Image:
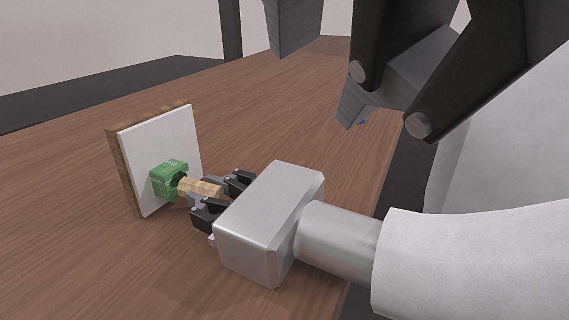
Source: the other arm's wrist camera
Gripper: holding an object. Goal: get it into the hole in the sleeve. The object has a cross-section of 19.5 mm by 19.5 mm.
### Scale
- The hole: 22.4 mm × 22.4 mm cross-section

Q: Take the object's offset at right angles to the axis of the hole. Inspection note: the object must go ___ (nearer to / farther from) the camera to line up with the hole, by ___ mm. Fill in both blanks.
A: Nearer to, 2 mm

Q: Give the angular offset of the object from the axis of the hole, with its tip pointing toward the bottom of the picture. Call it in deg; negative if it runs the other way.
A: 4.0

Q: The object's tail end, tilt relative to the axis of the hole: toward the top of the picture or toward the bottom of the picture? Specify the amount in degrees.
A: 4.0° up

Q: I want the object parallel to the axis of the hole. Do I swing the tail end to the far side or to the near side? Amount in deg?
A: 9.2° to the near side

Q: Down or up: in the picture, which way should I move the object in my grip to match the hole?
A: up

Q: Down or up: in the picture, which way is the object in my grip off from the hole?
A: down
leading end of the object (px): (183,185)
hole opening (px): (178,182)
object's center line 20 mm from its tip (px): (200,190)
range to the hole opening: 31.6 cm
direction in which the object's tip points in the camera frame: [-0.94, -0.22, 0.26]
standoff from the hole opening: 5 mm
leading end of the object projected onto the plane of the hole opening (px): (179,184)
